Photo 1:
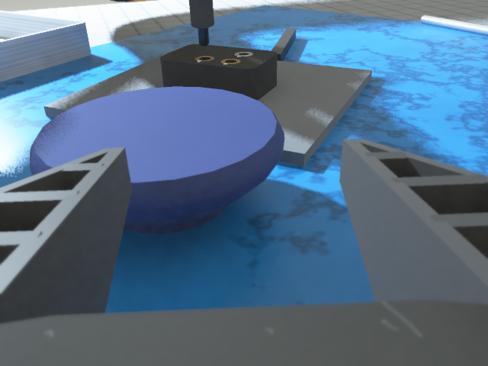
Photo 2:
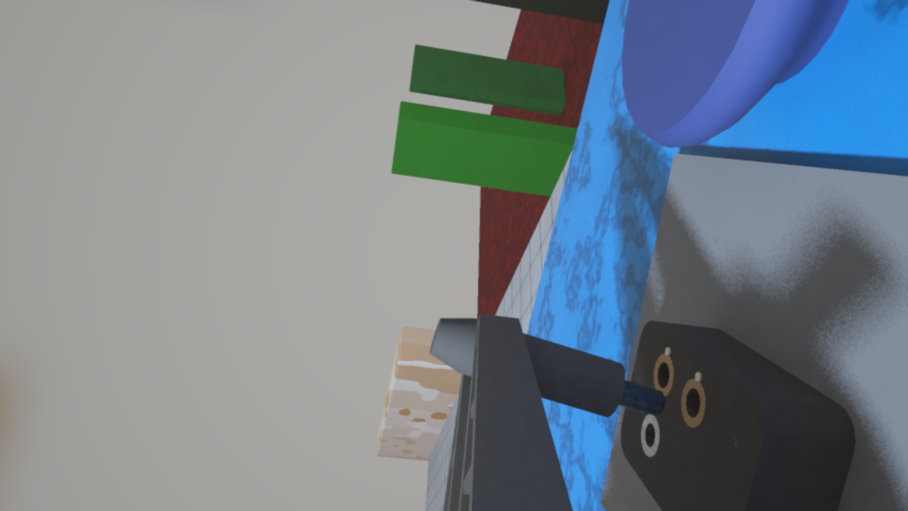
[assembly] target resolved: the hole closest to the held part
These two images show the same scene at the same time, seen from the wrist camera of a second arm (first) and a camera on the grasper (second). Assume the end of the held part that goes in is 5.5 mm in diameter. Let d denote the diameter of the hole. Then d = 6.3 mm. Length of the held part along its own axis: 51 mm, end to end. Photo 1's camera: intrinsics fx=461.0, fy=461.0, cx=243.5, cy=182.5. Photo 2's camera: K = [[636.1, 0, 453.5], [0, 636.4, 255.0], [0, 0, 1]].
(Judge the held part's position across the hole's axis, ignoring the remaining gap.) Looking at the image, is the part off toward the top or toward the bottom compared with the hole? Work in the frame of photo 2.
It's off toward the bottom of the image.

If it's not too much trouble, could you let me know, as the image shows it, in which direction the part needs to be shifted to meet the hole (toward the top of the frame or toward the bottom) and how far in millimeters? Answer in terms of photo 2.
Toward the top of the frame, 1.0 mm

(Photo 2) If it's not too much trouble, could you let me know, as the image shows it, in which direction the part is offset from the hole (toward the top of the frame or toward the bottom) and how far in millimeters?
Toward the bottom of the frame, 1.0 mm

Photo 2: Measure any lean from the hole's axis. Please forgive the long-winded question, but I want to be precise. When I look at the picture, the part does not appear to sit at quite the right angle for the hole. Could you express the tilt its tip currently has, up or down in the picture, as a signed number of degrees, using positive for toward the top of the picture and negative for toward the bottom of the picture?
-10°

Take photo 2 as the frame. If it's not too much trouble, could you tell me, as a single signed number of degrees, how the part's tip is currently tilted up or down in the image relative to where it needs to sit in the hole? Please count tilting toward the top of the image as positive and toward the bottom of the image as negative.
-10°

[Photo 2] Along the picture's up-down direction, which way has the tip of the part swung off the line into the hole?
Downward
